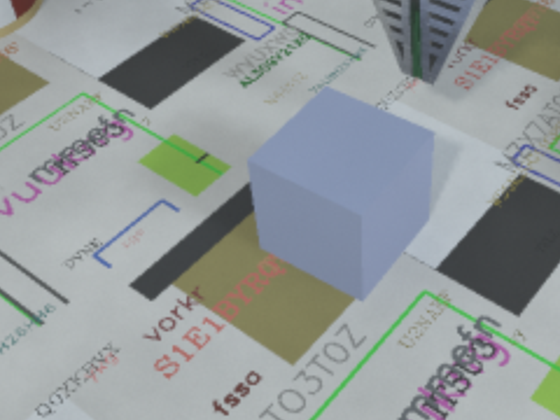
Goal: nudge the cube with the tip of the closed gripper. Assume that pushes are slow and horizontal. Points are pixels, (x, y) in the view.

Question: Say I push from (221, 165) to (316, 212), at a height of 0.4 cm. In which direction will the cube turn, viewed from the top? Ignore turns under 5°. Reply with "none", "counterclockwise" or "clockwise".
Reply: none
